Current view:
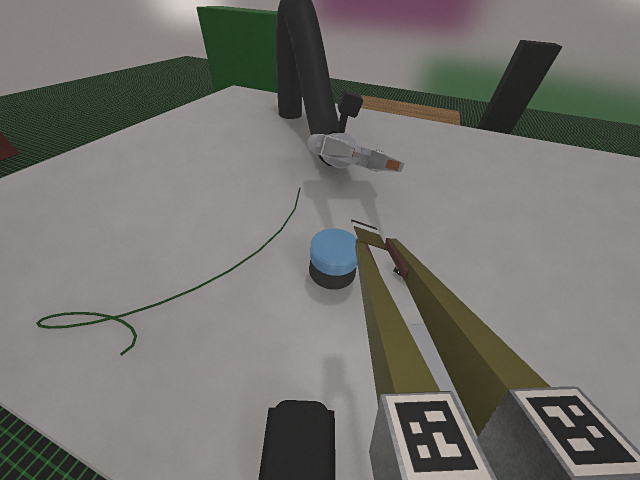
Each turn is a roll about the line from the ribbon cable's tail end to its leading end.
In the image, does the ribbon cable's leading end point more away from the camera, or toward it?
Away
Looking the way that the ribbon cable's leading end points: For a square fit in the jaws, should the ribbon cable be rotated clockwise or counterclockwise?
Counterclockwise
